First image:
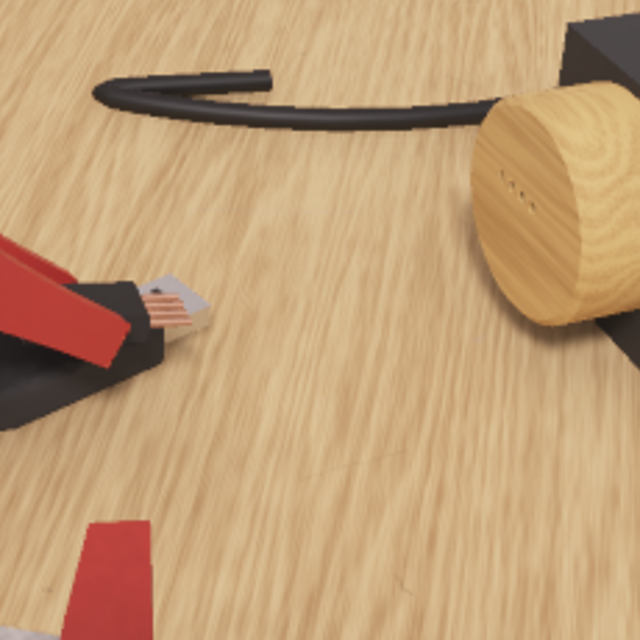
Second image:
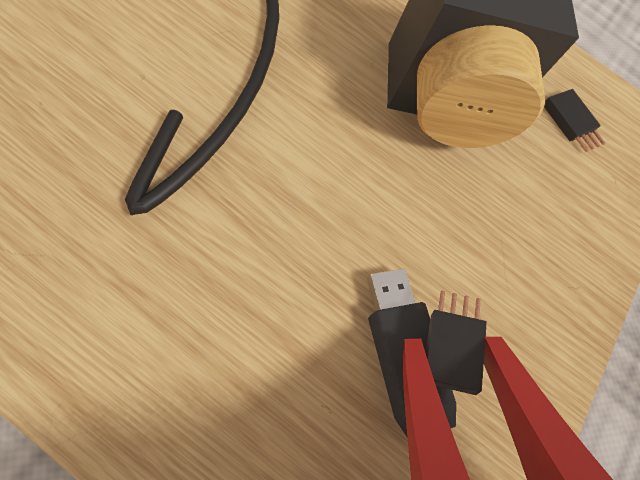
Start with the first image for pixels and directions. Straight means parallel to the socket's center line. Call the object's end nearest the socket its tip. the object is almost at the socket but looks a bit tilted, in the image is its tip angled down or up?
its tip is angled down.
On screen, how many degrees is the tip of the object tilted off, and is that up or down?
9°, down
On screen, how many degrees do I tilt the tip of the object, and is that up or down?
9°, up
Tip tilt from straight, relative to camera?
6° toward the camera.
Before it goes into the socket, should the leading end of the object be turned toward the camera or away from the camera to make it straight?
away
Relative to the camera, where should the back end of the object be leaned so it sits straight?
Toward the camera
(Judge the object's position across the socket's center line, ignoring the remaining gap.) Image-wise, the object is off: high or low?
Low
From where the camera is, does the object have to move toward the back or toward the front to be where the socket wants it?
front
